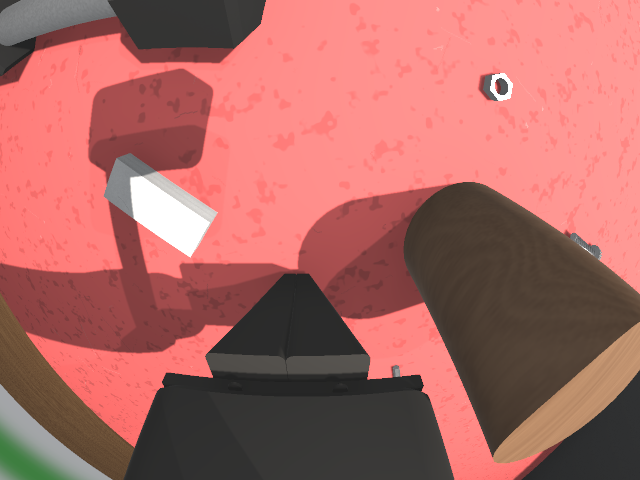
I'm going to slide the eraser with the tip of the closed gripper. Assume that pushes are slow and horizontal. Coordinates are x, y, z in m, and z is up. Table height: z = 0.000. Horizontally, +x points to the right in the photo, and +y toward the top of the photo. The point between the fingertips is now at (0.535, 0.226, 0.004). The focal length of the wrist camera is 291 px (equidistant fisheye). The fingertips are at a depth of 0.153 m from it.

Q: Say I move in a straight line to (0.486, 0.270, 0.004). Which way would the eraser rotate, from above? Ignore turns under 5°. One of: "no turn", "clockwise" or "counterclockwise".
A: counterclockwise
